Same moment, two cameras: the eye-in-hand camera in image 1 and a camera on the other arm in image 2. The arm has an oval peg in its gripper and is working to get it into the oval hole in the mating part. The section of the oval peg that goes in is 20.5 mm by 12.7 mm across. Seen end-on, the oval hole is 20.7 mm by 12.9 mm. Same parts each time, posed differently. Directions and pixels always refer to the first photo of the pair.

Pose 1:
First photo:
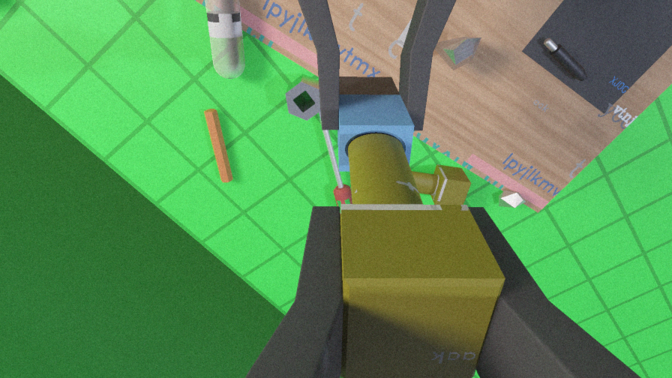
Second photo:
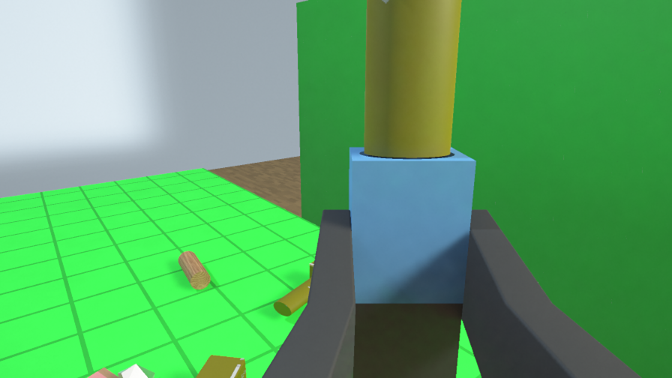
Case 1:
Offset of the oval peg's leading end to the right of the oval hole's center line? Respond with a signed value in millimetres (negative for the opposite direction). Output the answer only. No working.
0.0

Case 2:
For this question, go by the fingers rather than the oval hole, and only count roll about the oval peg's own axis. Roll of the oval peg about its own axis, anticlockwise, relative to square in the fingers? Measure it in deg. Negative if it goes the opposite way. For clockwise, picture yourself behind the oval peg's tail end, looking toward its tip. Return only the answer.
0.0

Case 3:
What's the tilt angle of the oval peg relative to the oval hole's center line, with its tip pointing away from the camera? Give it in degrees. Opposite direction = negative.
0.0
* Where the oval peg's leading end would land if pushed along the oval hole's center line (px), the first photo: (375, 149)
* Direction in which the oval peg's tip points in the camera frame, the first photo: [-0.01, -0.52, 0.85]

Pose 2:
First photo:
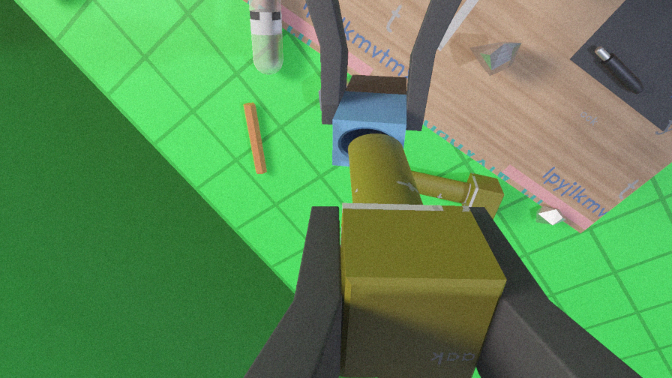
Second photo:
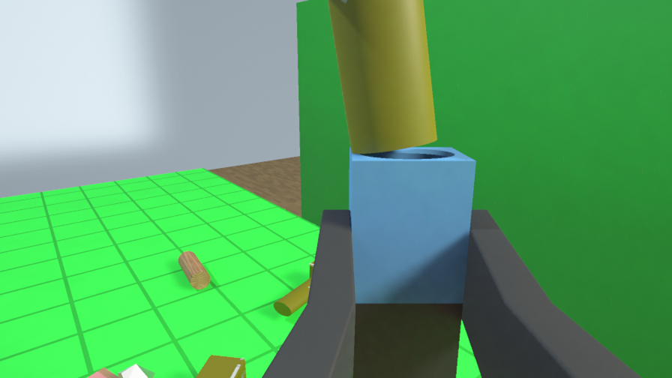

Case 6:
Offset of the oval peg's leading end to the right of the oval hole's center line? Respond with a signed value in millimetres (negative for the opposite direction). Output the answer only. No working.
3.1

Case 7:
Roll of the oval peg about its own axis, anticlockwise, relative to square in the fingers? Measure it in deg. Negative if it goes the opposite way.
-1.3
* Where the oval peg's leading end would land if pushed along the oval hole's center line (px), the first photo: (375, 147)
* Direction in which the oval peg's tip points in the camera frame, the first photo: [-0.01, -0.52, 0.85]

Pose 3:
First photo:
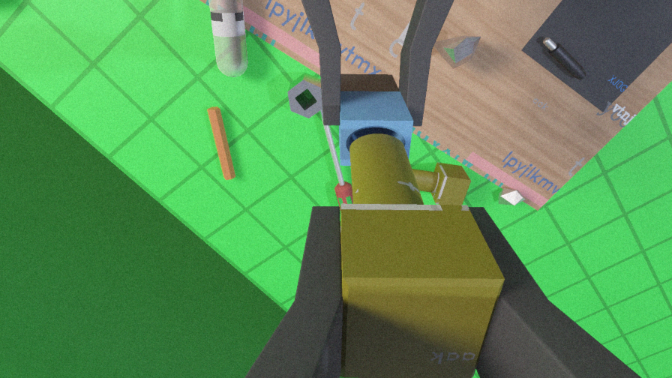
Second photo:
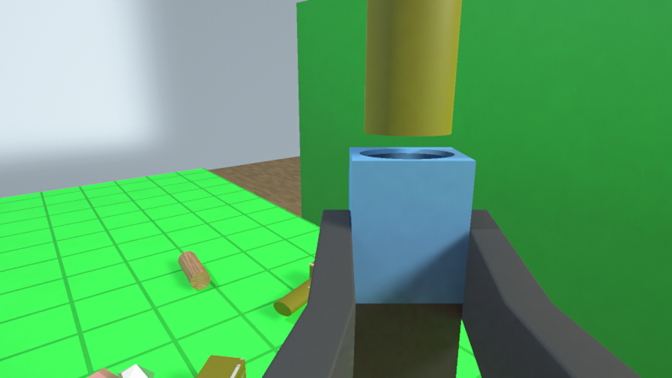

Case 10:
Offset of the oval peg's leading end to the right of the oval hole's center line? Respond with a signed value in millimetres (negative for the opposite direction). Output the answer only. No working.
0.1

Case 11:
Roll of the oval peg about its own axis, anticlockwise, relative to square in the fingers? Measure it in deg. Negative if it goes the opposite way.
0.0

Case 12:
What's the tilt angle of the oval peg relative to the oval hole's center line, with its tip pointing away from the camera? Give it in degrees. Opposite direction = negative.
0.1
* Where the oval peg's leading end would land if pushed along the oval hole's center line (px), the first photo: (375, 143)
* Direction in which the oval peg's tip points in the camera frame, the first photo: [0.00, -0.52, 0.85]
